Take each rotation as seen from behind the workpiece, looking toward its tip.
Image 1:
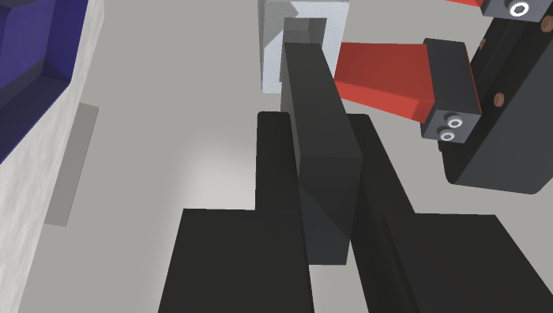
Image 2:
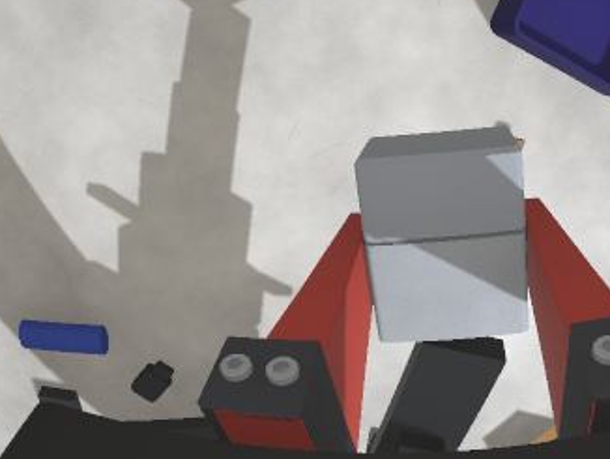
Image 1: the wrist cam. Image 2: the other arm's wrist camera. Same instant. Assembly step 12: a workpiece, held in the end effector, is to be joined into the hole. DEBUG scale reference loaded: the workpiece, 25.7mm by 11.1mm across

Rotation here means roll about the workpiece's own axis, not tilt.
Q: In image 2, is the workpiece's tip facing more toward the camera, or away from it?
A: Toward
